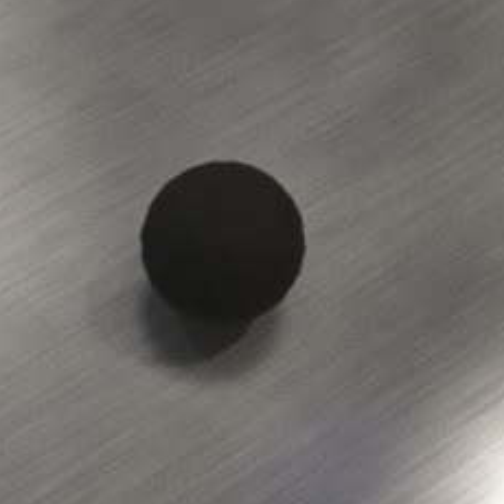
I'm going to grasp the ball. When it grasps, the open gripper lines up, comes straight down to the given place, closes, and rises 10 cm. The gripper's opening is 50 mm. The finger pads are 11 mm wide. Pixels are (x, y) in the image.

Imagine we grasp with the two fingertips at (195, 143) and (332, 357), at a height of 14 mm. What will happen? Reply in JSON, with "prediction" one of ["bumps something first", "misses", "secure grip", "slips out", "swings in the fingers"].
{"prediction": "secure grip"}
